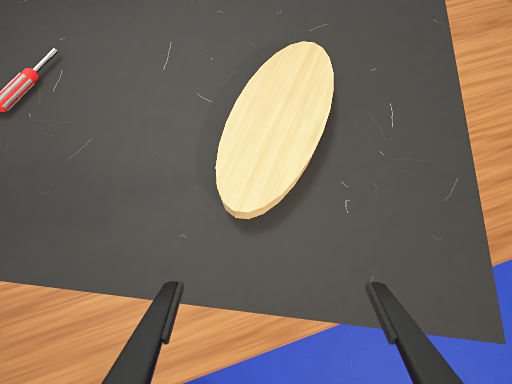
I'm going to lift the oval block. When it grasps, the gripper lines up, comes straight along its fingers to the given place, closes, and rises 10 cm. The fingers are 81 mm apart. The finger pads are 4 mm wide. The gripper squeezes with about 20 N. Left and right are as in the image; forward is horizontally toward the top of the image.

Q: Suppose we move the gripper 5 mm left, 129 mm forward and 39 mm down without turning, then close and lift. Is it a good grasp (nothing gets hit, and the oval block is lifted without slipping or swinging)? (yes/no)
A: no

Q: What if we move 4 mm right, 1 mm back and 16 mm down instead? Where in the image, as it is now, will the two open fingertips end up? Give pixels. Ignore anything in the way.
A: [198, 287] and [361, 288]

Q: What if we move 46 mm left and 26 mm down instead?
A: [109, 285] and [261, 286]
